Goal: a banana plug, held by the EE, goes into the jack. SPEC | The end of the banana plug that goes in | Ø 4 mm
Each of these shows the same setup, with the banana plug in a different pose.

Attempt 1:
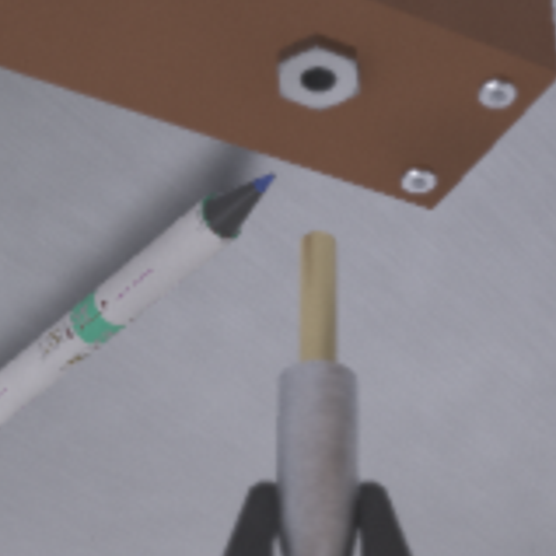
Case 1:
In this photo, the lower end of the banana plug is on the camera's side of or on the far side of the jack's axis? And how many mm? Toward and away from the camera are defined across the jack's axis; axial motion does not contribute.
0 mm

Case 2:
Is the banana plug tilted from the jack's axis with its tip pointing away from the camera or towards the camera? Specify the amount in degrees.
0 degrees
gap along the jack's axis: 23 mm

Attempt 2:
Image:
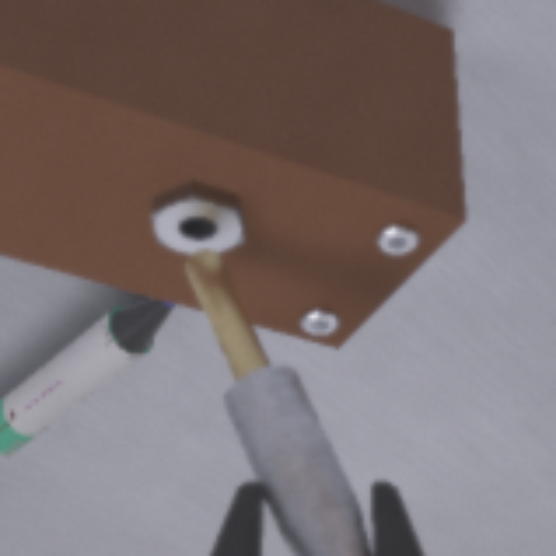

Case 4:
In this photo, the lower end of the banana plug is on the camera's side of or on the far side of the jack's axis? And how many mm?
3 mm to the far side

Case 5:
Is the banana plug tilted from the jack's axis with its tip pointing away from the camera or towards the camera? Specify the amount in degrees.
3 degrees away
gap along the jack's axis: 2 mm

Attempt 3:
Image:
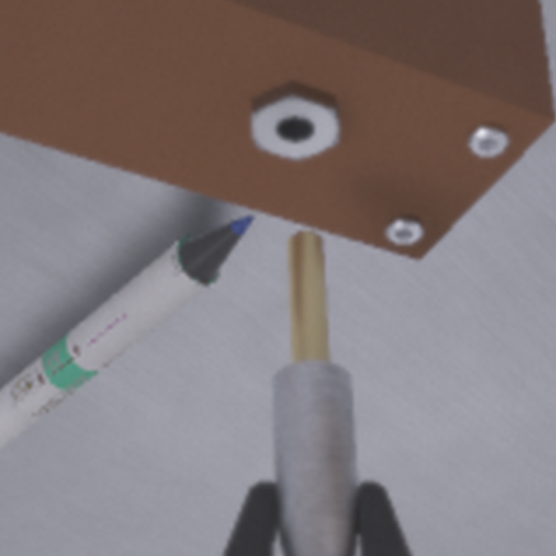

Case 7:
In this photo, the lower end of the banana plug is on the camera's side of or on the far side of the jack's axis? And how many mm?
6 mm to the far side

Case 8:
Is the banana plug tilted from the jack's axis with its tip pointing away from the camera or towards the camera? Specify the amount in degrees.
0 degrees
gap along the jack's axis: 10 mm

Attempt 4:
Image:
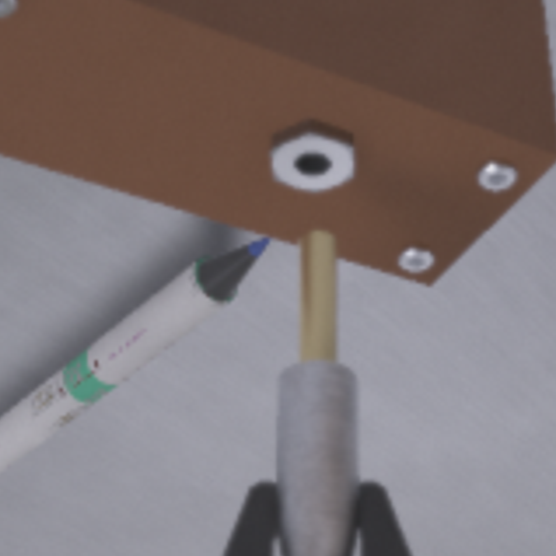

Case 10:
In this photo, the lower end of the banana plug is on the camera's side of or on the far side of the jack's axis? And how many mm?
2 mm to the camera's side

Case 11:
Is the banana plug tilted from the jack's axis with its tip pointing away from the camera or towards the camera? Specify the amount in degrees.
0 degrees
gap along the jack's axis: 12 mm

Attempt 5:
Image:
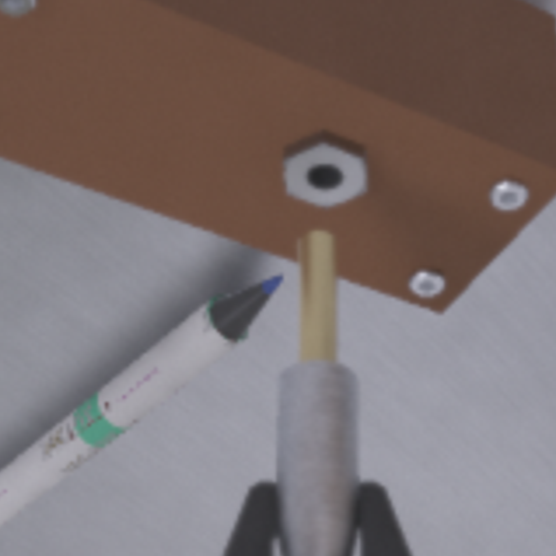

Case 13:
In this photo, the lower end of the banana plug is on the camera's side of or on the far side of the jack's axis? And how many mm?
2 mm to the camera's side

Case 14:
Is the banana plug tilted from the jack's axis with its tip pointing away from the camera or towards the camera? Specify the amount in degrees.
5 degrees towards
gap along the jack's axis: 11 mm
